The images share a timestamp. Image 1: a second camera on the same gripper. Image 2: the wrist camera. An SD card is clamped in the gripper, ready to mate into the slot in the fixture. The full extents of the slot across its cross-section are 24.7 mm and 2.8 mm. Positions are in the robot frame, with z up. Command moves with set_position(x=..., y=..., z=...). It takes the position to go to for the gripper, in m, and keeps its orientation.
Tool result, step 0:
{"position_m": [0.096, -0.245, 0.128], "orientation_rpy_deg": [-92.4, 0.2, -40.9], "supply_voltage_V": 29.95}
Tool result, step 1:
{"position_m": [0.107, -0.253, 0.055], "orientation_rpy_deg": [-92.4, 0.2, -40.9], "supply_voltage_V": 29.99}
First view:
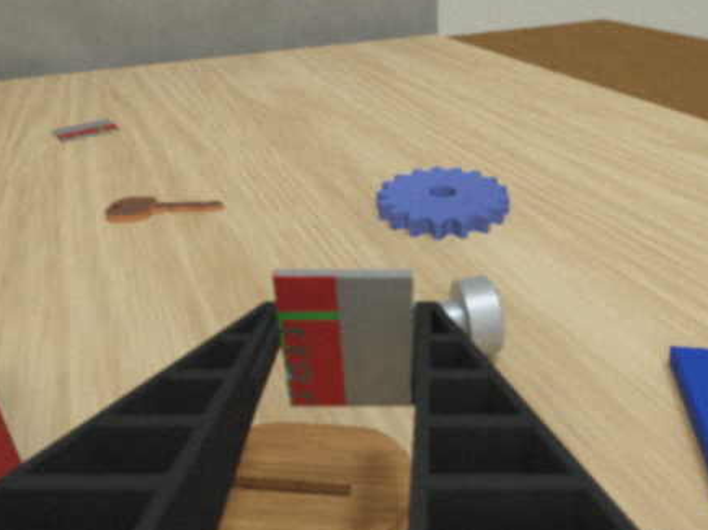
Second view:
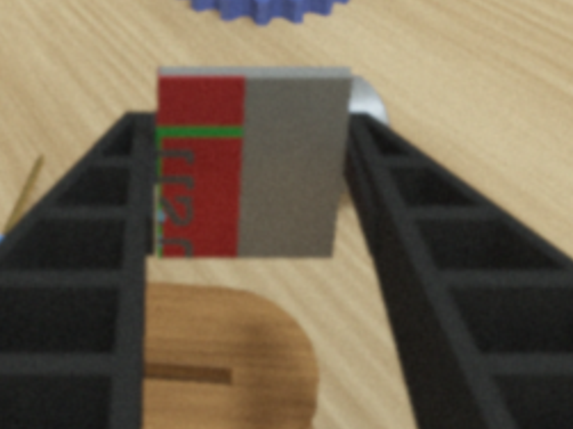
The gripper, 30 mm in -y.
set_position(x=0.107, y=-0.283, z=0.055)
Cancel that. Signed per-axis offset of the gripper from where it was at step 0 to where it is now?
[0.011, -0.008, -0.073]
